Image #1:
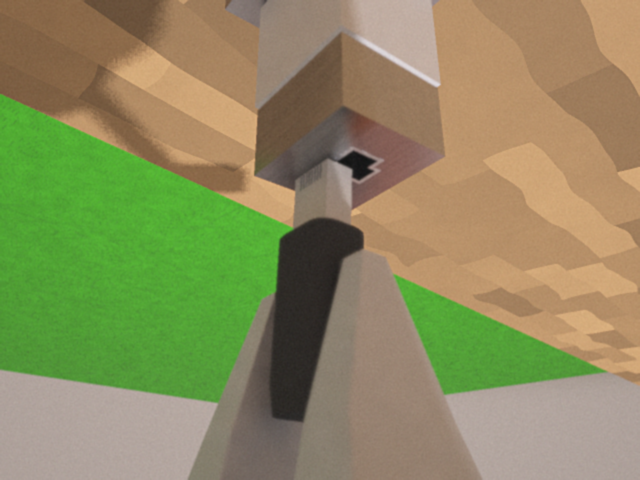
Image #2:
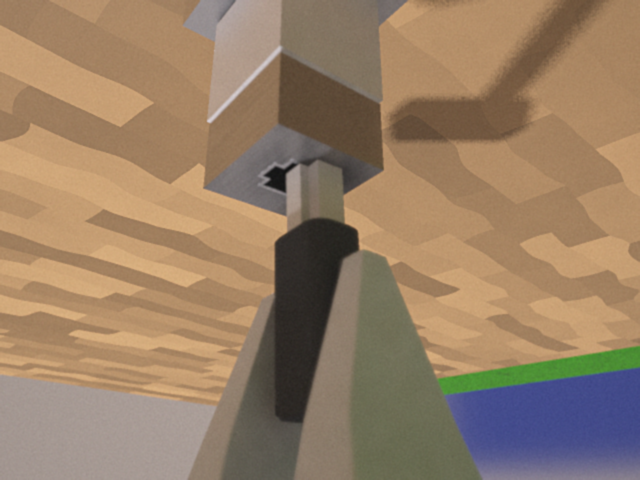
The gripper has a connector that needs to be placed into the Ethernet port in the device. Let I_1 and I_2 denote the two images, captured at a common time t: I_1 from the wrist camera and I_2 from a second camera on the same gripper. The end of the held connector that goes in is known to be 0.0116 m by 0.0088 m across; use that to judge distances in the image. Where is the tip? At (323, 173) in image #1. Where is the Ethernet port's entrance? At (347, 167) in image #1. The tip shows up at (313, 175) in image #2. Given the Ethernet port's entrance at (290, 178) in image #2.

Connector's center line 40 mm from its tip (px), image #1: (316, 354)
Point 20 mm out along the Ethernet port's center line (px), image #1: (349, 251)
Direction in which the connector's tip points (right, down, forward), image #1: [0.03, -0.91, 0.42]
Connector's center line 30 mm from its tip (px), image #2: (318, 304)
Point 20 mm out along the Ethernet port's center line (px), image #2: (288, 260)
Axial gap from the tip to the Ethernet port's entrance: 0.4 mm
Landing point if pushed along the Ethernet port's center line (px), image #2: (313, 174)
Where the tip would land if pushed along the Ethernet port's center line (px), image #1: (323, 172)

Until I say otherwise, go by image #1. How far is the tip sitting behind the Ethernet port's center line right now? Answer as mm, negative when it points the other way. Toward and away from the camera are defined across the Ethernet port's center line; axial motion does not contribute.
1.8

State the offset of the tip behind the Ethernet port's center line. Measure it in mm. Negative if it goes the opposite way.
1.8

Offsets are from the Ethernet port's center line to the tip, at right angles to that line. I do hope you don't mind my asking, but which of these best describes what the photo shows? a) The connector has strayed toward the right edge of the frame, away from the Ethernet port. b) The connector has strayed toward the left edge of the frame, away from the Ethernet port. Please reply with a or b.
b

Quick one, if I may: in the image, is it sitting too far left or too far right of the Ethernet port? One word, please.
left

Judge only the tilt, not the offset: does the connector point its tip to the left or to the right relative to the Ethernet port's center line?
Right

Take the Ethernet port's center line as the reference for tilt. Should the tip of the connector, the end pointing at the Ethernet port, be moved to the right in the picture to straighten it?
No
